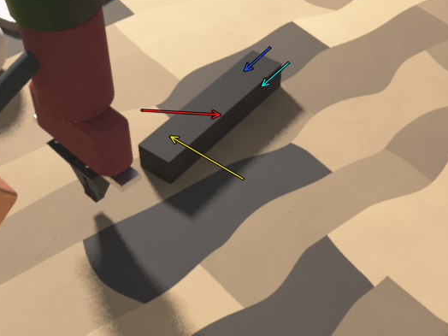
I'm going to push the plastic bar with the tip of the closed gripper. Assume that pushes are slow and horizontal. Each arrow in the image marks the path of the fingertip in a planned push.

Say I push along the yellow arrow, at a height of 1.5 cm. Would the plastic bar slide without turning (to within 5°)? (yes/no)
no
